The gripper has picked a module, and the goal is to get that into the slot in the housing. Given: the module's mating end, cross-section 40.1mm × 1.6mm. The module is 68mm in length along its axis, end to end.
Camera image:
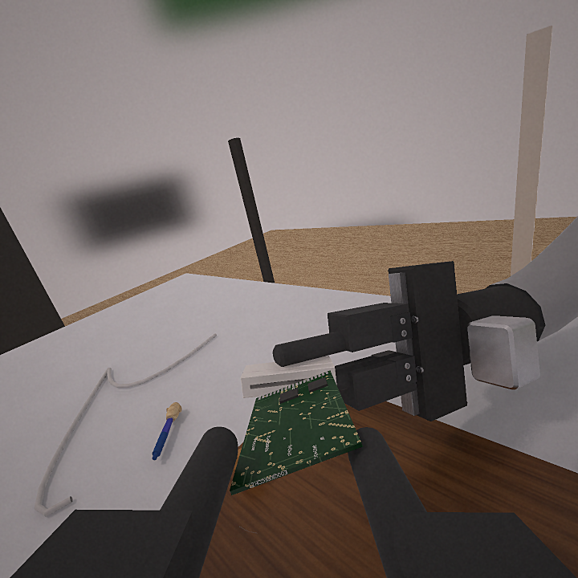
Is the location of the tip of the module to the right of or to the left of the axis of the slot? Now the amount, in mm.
2.4 mm right
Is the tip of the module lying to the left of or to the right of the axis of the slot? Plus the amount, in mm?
2.4 mm right
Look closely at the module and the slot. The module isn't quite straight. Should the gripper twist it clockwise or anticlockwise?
clockwise
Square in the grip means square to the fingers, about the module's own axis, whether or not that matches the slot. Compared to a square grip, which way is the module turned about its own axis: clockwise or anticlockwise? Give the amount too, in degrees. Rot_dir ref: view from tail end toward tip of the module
21 degrees anticlockwise
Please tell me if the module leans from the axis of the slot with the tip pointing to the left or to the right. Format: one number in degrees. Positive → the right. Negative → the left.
1
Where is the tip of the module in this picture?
x=293, y=385
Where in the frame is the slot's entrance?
x=288, y=382
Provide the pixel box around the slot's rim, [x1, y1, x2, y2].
[249, 376, 327, 389]
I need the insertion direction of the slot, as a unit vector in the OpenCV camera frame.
[-0.01, -0.04, 1.00]
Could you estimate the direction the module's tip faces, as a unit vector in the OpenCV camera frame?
[0.01, -0.03, 1.00]
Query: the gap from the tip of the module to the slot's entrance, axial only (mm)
4.9
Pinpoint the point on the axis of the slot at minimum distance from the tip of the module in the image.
x=288, y=385
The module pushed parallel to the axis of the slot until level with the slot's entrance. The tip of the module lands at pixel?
x=293, y=382
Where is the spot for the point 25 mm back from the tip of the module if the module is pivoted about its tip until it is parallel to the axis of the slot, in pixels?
x=294, y=406
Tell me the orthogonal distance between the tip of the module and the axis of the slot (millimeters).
2.4
